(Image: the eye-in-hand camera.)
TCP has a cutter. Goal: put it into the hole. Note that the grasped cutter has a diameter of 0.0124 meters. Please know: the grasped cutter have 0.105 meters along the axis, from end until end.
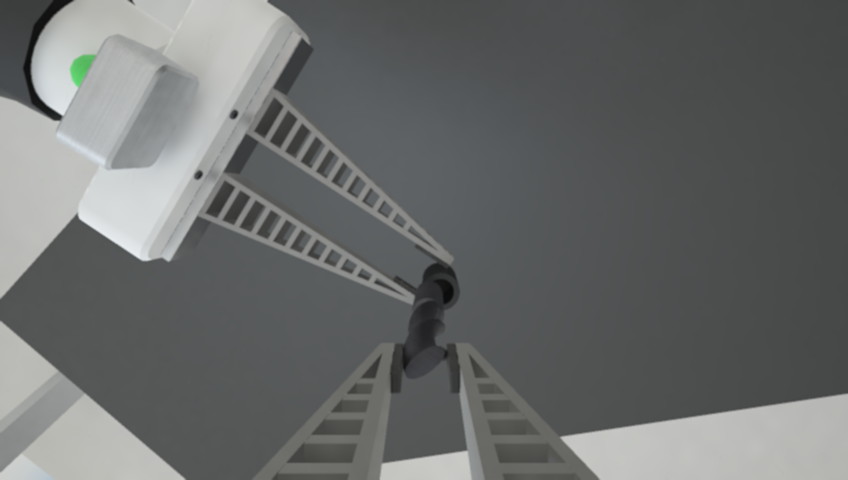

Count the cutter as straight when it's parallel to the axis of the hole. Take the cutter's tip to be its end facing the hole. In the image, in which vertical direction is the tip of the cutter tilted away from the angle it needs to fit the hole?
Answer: Down

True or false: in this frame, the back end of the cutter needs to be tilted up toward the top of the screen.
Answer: False

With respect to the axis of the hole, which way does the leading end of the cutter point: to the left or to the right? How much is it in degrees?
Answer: Right, 1 degree

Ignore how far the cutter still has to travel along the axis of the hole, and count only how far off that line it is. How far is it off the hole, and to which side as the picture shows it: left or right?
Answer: 5.6 mm to the left
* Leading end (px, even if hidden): [428, 293]
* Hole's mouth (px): [440, 292]
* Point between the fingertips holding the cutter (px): [425, 352]
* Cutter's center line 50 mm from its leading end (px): [427, 316]
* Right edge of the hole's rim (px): [454, 292]

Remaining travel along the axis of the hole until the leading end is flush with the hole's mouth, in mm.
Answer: Can't tell exactly when looking along the axis: roughly 0 to 18 mm. A look from the side would help.
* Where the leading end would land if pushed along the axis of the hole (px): [428, 290]
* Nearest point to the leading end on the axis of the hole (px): [441, 295]
